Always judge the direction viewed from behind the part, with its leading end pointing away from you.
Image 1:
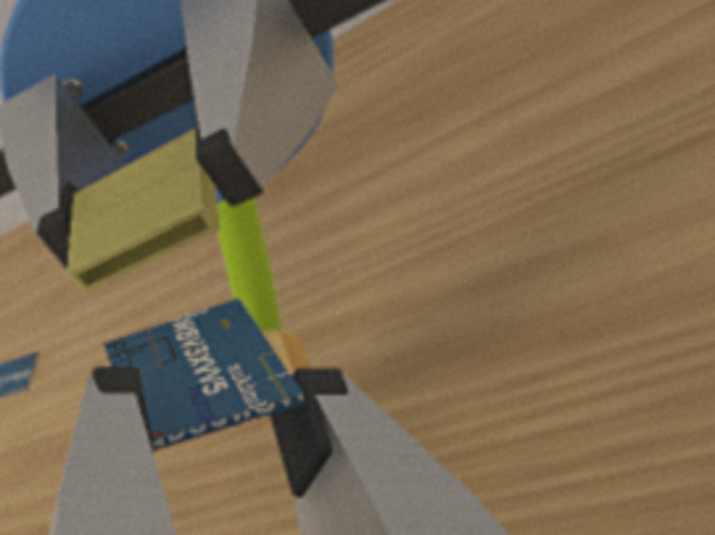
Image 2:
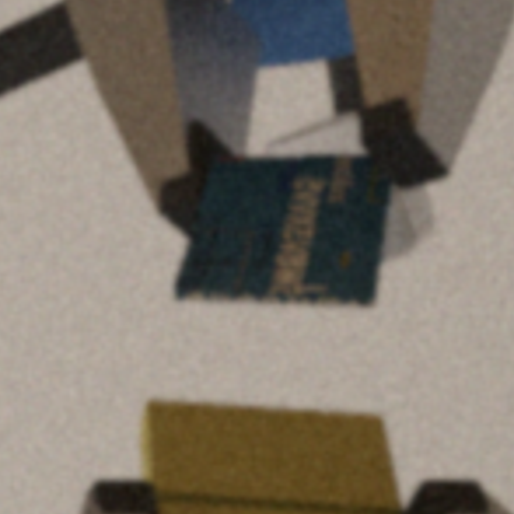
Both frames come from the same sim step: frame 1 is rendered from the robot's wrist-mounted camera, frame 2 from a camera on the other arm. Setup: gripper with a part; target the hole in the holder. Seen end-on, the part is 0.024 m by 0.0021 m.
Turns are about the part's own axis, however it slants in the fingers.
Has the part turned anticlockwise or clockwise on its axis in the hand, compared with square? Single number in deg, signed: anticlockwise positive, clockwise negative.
22.8
